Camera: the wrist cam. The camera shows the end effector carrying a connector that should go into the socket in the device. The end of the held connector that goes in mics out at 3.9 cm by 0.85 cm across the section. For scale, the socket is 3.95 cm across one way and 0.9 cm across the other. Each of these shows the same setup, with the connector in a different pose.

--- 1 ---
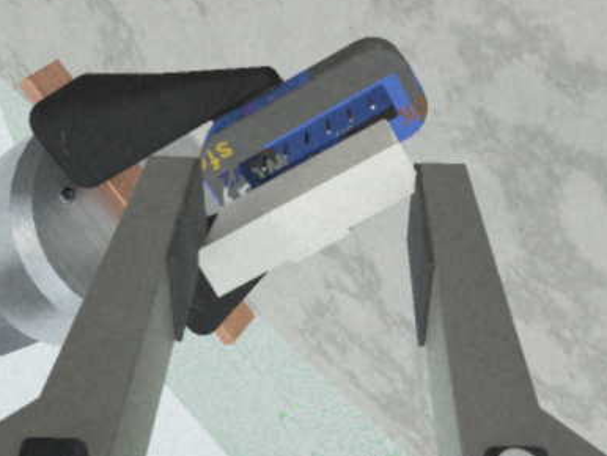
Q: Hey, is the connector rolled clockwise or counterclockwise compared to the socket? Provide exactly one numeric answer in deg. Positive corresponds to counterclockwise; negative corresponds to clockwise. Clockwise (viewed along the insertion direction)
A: -1

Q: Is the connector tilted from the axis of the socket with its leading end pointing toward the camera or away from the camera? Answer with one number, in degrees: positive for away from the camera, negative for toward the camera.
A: 5

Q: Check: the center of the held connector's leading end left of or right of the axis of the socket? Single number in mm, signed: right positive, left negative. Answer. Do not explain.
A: -2

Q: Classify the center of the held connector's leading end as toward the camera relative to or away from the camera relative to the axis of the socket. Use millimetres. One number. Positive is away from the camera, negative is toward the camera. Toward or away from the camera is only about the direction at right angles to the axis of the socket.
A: 1

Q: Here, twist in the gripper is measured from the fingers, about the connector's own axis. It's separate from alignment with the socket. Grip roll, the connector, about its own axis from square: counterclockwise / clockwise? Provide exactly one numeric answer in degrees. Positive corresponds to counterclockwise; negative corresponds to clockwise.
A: 31

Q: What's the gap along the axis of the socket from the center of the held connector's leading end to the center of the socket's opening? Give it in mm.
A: 26 mm

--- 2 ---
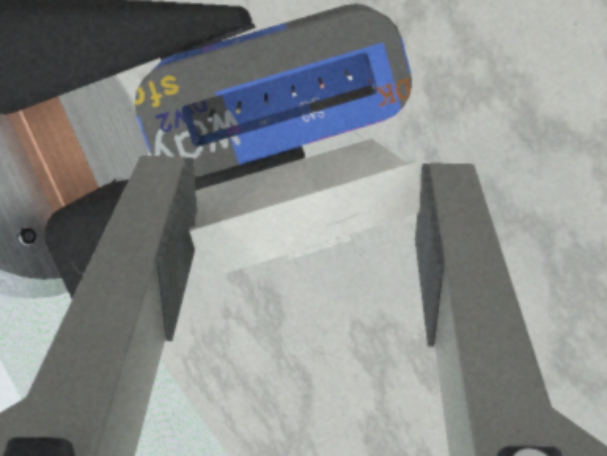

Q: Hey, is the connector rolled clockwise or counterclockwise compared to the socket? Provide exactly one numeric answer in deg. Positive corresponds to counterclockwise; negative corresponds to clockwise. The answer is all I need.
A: -2

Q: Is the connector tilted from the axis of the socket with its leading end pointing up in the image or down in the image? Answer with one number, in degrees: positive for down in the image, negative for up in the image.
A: 3

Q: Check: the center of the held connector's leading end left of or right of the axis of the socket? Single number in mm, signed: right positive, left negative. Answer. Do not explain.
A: 1

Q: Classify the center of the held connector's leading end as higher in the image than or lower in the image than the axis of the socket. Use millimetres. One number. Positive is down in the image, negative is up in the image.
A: 17

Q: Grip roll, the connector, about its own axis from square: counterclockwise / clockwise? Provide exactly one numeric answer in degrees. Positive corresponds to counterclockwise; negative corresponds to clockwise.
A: 16

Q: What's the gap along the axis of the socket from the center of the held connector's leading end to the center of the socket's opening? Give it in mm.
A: Hard to tell from nearly end-on: about 0 to 9 mm. A side view would settle it.
